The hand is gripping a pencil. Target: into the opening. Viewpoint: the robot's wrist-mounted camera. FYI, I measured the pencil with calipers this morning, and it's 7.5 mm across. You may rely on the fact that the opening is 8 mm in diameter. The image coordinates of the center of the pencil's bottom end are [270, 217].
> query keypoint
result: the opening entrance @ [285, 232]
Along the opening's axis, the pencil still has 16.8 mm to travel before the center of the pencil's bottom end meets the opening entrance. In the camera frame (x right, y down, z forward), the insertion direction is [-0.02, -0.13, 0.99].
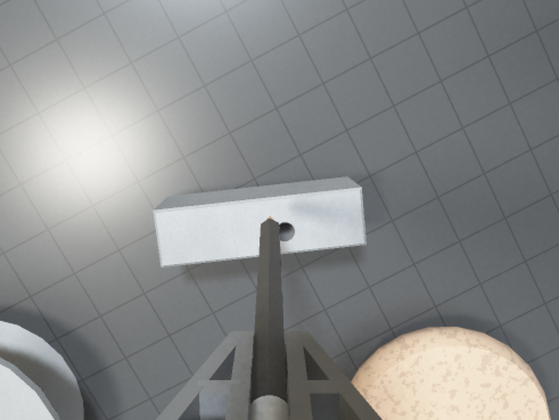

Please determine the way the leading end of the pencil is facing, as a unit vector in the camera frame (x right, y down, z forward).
[0.00, -0.25, 0.97]
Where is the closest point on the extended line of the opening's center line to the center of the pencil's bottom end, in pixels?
[287, 242]
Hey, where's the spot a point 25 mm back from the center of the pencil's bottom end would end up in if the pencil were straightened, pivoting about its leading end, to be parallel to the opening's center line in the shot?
[271, 233]
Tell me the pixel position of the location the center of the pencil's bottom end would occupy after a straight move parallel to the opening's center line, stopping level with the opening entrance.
[269, 208]
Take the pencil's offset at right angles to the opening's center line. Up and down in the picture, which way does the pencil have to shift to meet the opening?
Down
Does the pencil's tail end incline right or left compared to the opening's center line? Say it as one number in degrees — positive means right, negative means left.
-1
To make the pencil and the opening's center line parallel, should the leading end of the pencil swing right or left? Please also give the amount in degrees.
Left, 1 deg
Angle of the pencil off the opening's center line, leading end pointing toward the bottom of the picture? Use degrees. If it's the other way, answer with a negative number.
-7
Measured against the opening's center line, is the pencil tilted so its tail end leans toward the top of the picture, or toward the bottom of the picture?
Down
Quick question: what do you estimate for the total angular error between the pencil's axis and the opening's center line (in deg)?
7 deg
